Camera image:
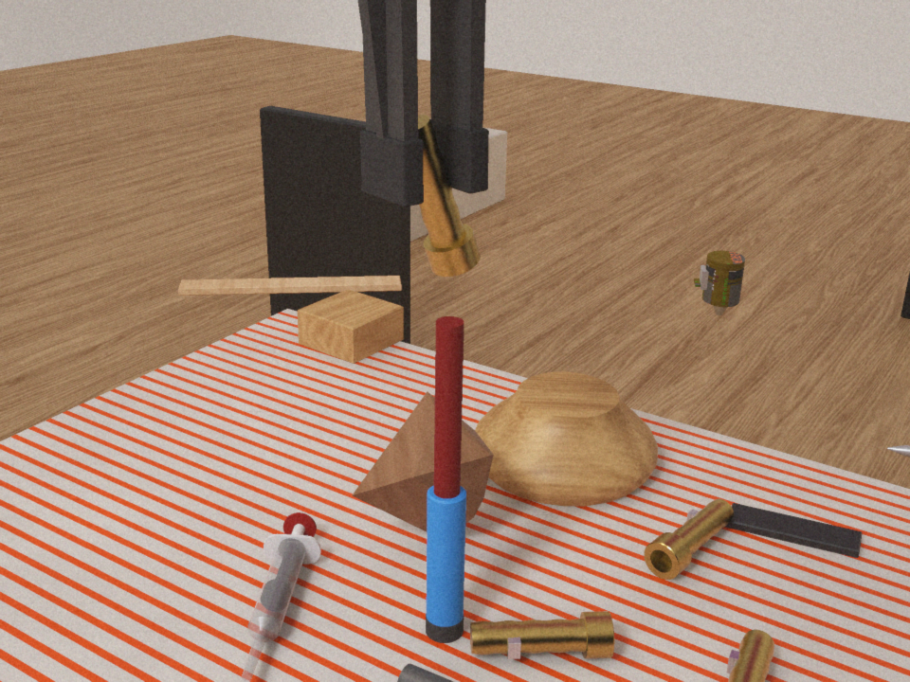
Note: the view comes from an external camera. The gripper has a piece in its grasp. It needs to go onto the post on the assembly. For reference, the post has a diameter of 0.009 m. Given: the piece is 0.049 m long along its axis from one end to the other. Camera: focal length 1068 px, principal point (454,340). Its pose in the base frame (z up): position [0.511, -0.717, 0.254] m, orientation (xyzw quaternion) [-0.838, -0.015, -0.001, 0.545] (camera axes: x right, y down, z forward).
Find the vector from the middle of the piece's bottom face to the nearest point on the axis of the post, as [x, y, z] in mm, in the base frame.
[-1.5, -5.2, 0.0]
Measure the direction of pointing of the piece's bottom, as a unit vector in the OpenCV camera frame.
[0.26, 0.78, 0.57]
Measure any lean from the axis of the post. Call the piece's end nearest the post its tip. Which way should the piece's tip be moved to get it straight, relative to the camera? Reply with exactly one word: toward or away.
toward
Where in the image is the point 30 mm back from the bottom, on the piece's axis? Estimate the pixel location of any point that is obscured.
(429,180)
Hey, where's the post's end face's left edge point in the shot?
(435,321)
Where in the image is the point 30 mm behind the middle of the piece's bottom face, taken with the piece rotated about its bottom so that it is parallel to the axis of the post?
(457,169)
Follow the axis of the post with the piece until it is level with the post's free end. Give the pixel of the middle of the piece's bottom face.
(454,315)
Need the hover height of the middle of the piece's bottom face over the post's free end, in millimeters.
18 mm
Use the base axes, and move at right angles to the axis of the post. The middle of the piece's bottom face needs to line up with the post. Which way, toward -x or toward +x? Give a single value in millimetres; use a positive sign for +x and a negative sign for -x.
-1
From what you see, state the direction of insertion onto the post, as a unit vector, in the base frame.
[0.00, 0.00, -1.00]
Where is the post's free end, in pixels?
(449,321)
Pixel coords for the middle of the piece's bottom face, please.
(456,262)
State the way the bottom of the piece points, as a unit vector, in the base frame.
[0.27, 0.22, -0.94]
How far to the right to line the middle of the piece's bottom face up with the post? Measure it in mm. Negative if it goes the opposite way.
-2
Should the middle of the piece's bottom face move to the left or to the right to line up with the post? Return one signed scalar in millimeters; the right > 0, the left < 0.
-2
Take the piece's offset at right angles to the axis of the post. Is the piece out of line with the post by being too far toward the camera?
No
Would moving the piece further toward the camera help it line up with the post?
Yes
